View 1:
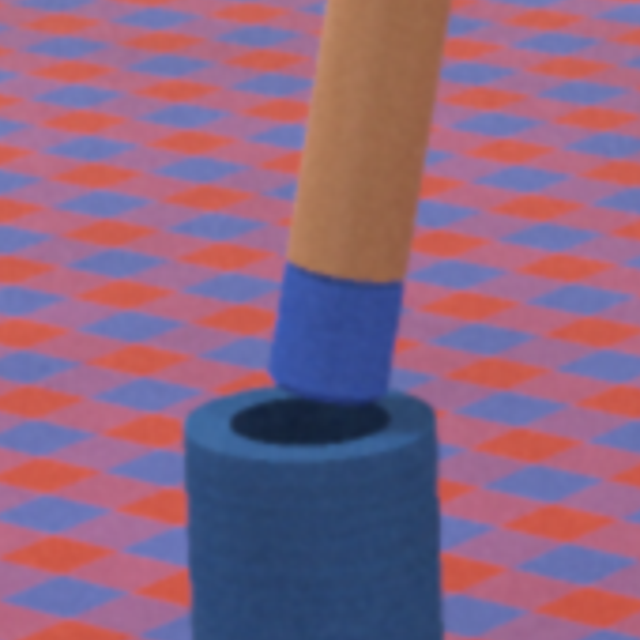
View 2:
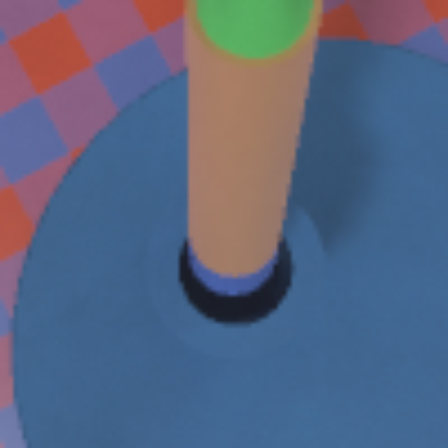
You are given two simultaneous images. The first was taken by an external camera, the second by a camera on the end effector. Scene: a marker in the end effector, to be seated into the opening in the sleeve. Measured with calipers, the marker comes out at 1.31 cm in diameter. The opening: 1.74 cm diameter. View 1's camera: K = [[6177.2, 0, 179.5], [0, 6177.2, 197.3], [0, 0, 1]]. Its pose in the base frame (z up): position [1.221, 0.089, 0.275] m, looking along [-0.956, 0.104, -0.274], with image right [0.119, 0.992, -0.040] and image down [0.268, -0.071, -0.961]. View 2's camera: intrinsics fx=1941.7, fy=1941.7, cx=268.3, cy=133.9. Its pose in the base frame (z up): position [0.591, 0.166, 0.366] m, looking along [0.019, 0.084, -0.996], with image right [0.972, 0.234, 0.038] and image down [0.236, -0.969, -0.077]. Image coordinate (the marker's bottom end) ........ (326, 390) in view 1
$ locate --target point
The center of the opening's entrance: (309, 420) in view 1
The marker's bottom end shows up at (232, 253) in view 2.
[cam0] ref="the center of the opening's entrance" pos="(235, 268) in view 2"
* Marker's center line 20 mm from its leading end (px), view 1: (355, 209)
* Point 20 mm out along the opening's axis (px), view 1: (303, 241)
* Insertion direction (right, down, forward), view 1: [0.04, 0.96, 0.27]
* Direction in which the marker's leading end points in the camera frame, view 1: [-0.15, 0.97, 0.20]
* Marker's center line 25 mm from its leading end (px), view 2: (236, 213)
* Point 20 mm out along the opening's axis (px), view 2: (238, 266)
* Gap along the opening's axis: 3 mm
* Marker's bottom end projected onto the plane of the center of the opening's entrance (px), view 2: (232, 253)
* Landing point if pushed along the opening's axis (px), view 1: (327, 416)
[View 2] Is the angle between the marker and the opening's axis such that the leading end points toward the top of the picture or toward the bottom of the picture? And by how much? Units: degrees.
12° down
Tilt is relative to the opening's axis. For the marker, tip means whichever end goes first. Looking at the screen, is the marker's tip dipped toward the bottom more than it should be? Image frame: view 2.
Yes
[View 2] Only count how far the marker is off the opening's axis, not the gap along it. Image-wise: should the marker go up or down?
Down
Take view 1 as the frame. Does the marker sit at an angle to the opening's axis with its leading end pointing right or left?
Left
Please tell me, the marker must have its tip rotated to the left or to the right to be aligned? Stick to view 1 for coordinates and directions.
To the right.
